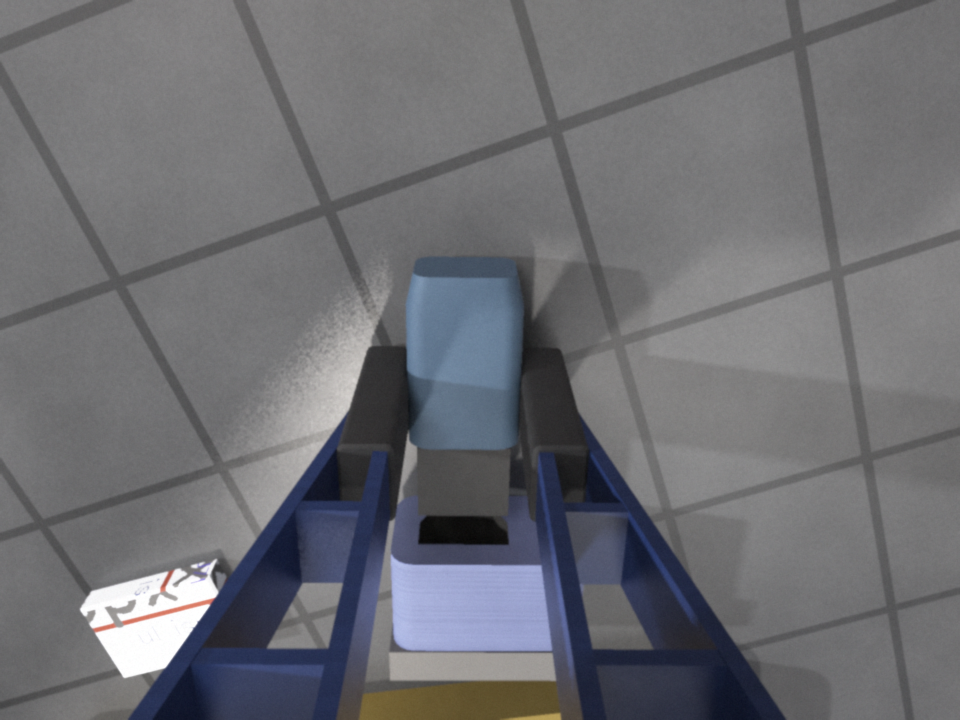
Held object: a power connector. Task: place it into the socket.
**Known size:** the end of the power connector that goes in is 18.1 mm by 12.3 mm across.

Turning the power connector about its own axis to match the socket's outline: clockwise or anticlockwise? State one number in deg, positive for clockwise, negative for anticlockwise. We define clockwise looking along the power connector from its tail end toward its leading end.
0
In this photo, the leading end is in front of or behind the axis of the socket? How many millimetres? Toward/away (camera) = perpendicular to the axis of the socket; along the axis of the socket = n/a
Behind, 2.6 mm
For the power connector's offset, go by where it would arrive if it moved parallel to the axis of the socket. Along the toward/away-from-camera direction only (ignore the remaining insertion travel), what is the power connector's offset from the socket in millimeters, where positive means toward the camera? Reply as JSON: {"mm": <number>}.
{"mm": -2.6}
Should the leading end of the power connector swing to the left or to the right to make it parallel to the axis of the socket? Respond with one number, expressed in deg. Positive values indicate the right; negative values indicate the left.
0
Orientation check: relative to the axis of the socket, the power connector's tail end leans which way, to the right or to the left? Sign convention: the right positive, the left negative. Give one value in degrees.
0
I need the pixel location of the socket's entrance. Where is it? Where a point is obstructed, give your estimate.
(463, 526)
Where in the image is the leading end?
(463, 499)
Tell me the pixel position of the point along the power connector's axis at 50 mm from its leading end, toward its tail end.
(465, 269)
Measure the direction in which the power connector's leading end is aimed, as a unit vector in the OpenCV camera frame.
[-0.02, 0.91, 0.40]
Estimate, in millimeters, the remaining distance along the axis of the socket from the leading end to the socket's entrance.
4.9 mm
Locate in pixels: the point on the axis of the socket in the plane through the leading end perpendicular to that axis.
(463, 506)
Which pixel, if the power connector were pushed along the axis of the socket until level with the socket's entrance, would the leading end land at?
(463, 518)
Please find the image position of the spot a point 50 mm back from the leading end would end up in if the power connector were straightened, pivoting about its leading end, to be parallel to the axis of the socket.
(465, 269)
